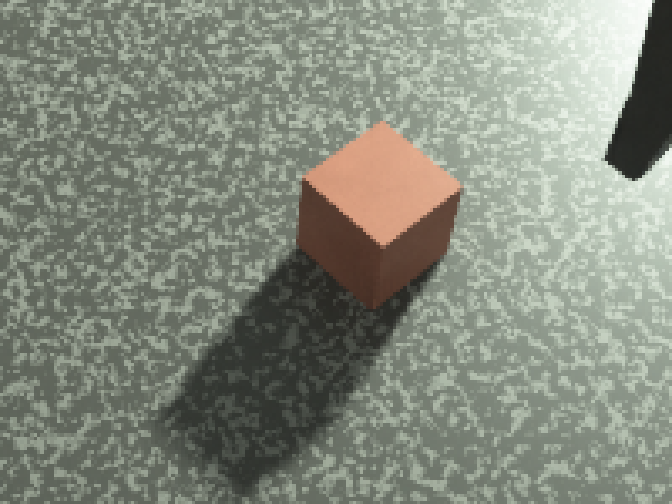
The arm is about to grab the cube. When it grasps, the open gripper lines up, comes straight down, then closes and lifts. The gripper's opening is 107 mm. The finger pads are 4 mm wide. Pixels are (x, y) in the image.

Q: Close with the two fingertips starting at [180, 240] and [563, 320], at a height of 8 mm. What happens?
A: It slips out as the fingers close.
